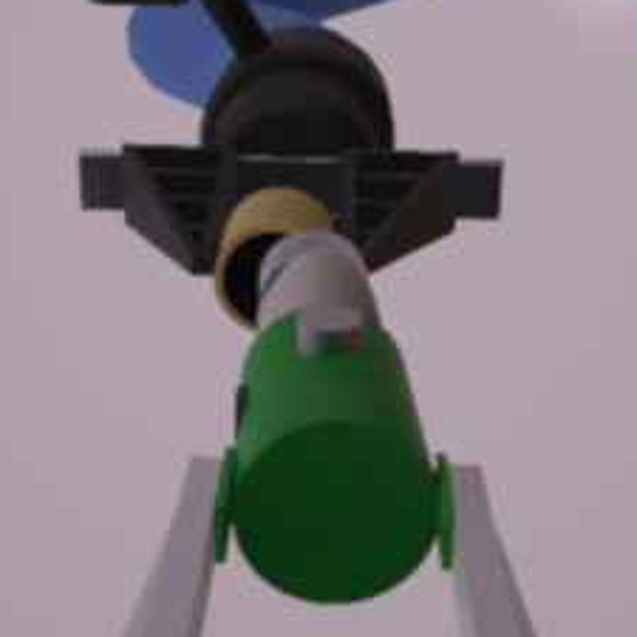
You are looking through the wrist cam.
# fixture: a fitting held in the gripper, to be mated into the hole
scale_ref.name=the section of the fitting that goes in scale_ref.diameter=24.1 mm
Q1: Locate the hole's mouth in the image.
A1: (274, 280)

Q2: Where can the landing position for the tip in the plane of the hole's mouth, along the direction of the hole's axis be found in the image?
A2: (316, 236)

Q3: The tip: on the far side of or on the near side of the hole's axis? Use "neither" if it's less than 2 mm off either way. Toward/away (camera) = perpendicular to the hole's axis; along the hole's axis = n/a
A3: near side

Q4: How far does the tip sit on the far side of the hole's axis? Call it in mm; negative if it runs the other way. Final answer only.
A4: -13

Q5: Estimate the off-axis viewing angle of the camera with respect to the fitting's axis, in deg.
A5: 21.5

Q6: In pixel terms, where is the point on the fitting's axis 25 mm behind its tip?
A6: (317, 324)

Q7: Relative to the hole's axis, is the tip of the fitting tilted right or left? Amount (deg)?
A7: 3.8 deg left

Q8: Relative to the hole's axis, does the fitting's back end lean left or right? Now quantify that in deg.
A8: 3.8 deg right

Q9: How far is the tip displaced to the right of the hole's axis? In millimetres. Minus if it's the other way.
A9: 9

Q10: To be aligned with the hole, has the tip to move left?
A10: yes

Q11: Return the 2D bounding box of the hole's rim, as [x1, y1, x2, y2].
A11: [222, 232, 326, 328]

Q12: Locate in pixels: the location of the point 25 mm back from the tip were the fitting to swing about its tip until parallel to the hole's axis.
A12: (308, 329)

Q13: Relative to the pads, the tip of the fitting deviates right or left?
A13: left

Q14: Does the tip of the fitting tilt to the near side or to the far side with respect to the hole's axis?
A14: far side

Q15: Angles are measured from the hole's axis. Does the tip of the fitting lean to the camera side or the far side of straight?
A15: It leans to the far side, by 2.7°.

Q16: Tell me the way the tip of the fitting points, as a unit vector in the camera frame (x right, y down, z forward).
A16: [-0.05, -0.26, 0.96]

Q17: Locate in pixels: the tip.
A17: (313, 279)

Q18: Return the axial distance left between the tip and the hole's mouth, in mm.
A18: 27

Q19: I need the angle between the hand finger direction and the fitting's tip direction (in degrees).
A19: 4.6

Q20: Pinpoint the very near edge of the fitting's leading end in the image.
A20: (319, 231)
